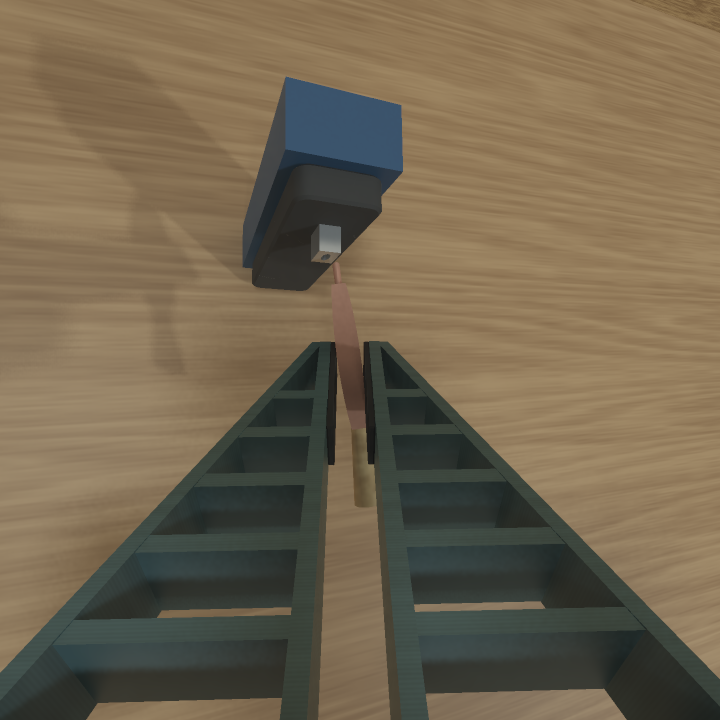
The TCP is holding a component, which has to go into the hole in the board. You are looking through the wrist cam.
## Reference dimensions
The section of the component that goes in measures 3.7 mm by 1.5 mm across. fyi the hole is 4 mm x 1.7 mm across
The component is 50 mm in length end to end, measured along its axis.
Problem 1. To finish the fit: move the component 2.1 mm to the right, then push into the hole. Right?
Not yet. That move goes the wrong way. Tilt the component's tail end 7 degrees to the left and 4 degrees nearer to the camera, pivoting on its leading end. Turn it 19 degrees clockwise, as seen from its tail end. Move the component 2.1 mm to the left. Then guide it straight in.
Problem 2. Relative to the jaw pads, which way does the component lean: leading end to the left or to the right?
left
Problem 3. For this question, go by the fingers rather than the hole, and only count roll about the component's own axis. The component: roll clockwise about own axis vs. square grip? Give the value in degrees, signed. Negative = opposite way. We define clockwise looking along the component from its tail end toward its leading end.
0
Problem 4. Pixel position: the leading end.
[335, 264]
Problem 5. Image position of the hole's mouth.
[325, 257]
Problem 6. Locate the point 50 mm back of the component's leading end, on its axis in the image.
[368, 501]
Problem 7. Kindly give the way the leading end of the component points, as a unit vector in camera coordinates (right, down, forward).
[-0.14, -0.99, 0.03]
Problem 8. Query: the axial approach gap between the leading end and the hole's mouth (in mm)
1.4 mm
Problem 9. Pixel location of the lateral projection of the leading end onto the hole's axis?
[325, 263]
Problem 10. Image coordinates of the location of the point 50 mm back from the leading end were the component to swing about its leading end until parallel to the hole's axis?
[337, 508]
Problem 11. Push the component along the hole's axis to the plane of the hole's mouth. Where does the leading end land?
[335, 258]
